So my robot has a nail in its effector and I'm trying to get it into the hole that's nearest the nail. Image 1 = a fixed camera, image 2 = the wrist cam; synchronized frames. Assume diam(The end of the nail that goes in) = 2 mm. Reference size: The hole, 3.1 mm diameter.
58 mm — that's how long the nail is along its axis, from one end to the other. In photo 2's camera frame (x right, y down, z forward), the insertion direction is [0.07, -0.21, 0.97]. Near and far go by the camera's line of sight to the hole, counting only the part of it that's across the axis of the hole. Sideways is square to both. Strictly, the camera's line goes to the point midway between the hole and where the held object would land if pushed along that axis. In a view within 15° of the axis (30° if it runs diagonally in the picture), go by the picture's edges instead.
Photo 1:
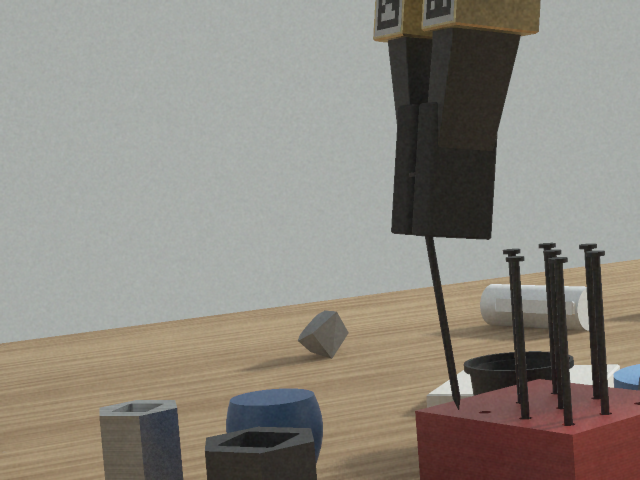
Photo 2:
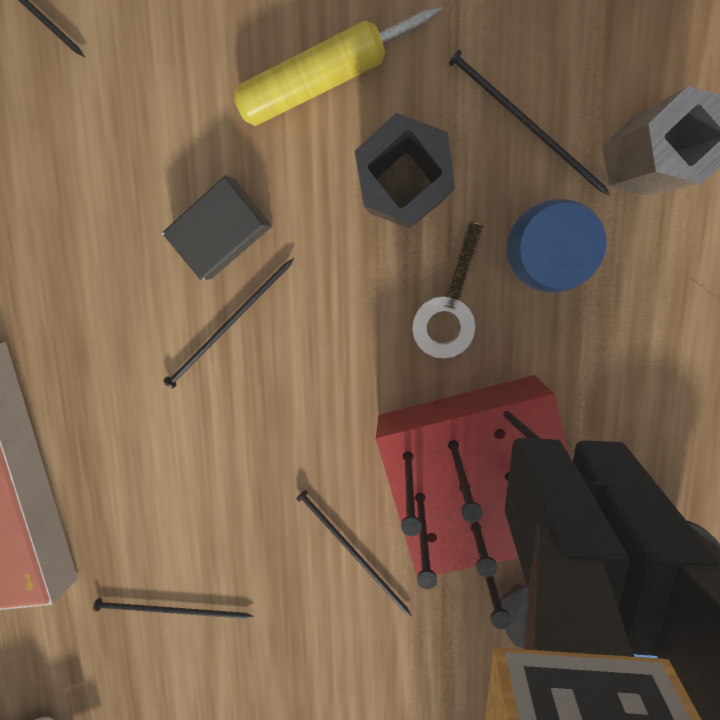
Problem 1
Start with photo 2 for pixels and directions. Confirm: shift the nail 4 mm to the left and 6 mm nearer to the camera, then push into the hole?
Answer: No. That move goes the wrong way. Tilt the nail's tail end 5 degrees to the left and 2 degrees further from the camera, pivoting on its leading end. Shift the nail 4 mm to the left and 6 mm further from the camera. Then slide it straight in.
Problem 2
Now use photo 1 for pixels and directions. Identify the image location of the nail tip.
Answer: (458, 409)
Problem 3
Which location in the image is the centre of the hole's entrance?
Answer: (485, 412)
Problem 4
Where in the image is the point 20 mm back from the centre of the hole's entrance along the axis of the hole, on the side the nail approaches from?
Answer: (479, 330)
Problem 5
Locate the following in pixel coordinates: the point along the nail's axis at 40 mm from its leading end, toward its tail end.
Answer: (430, 246)
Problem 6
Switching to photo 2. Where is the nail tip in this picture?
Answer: (504, 411)
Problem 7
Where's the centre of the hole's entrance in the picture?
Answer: (499, 434)
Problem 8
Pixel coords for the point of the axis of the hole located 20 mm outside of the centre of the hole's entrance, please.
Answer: (515, 463)
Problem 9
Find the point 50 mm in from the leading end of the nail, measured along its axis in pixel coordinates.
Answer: (578, 477)
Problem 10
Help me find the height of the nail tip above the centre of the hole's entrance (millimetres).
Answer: 2 mm
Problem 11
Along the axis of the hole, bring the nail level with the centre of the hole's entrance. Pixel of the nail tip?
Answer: (502, 410)
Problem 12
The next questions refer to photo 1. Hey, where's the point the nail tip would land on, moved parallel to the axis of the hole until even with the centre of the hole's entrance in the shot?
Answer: (459, 416)
